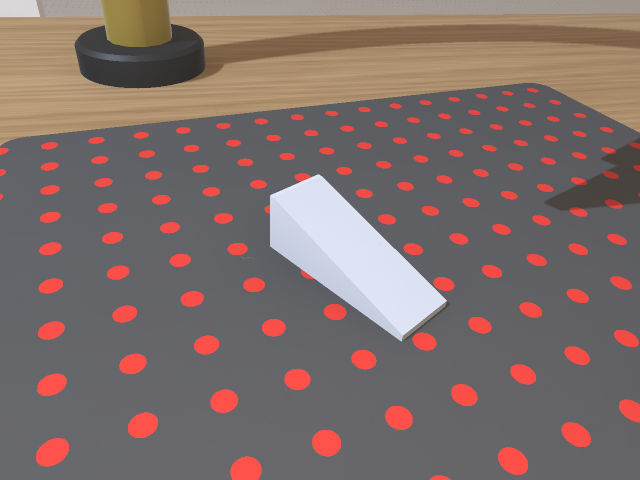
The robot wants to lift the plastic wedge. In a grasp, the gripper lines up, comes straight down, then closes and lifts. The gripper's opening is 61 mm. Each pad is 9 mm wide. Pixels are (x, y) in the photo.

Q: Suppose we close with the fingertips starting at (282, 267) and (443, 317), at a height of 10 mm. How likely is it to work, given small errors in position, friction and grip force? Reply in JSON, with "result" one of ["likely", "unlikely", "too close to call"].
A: {"result": "unlikely"}
